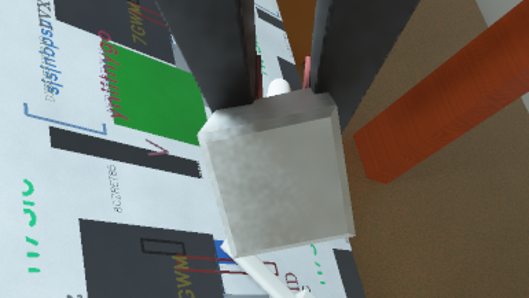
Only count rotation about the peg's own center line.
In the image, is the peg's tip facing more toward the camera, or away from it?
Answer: away
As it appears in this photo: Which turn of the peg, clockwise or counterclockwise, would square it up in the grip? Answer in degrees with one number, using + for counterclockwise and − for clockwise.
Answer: -13
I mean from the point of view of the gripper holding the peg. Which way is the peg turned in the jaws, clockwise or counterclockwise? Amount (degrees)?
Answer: 13° counterclockwise
